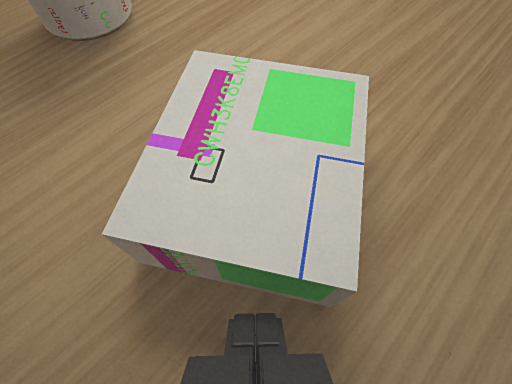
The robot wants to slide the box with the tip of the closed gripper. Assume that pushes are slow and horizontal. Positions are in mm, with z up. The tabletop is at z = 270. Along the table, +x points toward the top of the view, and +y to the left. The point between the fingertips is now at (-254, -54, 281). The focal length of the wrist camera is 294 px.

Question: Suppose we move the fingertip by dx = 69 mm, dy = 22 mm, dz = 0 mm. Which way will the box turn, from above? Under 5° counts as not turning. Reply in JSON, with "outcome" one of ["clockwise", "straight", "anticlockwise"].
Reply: {"outcome": "clockwise"}
